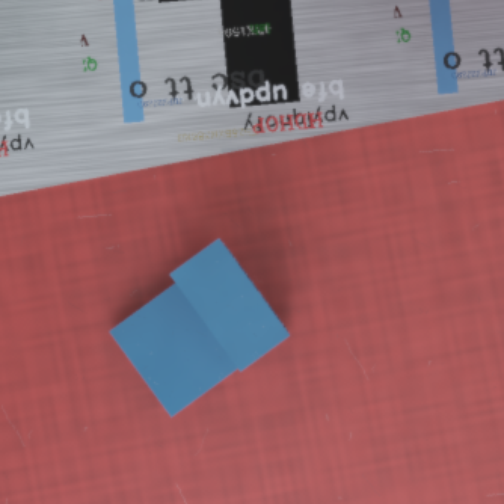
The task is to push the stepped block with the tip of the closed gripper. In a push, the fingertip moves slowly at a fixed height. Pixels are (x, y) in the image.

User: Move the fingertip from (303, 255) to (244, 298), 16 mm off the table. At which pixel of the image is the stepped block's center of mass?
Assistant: (219, 315)

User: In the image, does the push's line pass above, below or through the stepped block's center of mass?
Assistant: Through it

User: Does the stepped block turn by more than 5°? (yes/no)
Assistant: no
